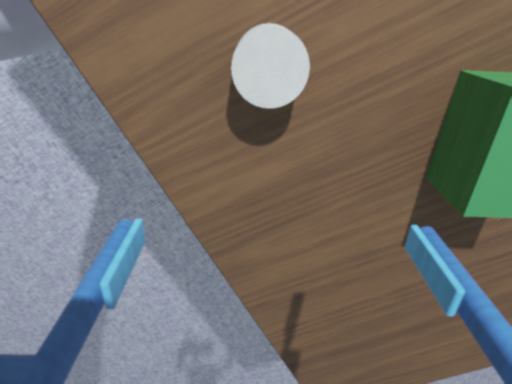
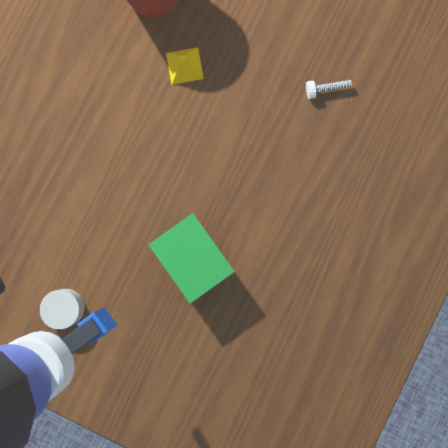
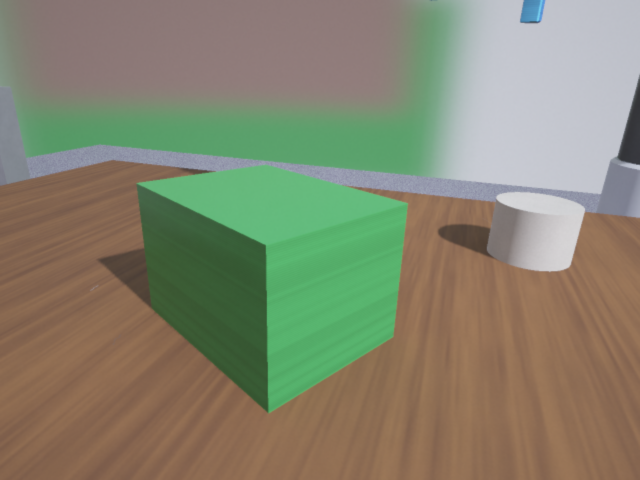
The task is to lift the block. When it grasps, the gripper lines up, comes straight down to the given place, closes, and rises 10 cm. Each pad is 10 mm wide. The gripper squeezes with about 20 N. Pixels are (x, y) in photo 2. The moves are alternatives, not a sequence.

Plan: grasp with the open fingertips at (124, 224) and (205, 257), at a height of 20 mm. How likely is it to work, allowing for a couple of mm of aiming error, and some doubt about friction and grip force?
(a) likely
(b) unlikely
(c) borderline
b

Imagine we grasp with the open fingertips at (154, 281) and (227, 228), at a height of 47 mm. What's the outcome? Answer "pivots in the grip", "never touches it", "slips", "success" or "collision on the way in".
success

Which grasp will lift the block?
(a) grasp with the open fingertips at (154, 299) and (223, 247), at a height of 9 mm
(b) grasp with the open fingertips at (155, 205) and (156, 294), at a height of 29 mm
(a)

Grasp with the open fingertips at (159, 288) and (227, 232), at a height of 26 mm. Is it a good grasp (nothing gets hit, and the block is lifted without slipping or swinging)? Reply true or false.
true

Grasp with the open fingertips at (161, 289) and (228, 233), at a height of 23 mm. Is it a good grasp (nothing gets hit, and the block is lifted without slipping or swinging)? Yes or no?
Yes

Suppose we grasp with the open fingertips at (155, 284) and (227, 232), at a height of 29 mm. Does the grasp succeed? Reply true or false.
true

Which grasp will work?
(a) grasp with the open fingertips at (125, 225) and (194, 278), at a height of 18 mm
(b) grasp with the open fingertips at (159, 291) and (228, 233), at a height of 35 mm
(b)
